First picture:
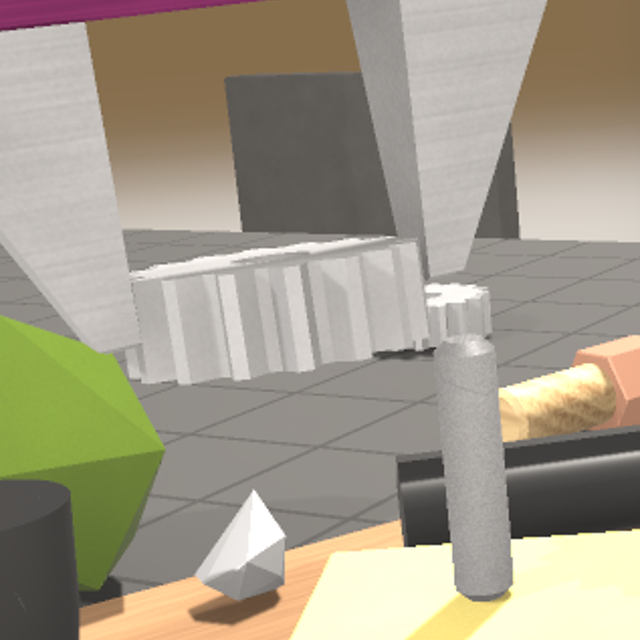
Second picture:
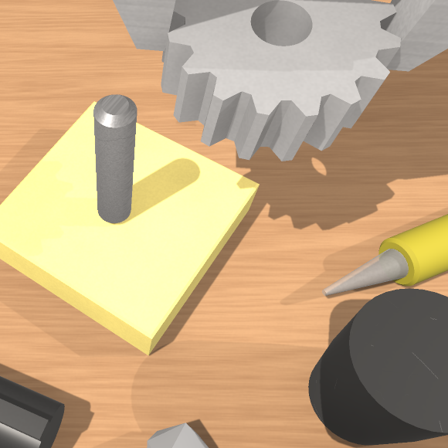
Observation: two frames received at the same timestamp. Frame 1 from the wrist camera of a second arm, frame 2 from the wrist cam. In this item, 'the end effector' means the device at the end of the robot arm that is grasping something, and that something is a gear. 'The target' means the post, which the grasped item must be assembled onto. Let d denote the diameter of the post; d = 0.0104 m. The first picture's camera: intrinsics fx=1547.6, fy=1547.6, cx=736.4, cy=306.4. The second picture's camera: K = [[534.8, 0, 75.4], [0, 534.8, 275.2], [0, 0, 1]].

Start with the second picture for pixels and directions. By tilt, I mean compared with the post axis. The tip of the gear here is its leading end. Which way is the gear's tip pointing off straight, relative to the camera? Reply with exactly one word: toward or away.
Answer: away
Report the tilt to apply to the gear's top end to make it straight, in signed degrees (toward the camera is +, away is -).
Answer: -5°
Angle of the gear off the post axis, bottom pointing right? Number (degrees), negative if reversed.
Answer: -1
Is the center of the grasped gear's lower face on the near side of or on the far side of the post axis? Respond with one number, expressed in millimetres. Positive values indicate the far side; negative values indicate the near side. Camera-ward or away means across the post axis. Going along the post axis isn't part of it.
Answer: 9.6
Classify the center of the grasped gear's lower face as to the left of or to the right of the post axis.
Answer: right
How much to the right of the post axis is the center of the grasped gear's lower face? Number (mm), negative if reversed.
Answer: 31.7
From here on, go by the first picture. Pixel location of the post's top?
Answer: [463, 338]
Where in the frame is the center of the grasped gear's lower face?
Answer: [284, 352]
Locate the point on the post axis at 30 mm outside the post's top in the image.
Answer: [447, 163]
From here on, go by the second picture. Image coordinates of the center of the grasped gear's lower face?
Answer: [261, 75]
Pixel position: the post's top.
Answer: [115, 104]
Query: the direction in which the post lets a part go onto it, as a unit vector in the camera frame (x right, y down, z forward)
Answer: [0.06, 0.44, 0.90]
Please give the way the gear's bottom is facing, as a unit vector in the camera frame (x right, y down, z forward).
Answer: [0.06, 0.36, 0.93]
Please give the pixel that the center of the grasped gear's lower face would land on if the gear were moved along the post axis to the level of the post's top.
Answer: [256, 90]
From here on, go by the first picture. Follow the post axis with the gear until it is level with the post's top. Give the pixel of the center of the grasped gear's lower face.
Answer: [287, 380]
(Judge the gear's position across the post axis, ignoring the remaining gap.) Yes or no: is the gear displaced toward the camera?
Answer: Yes
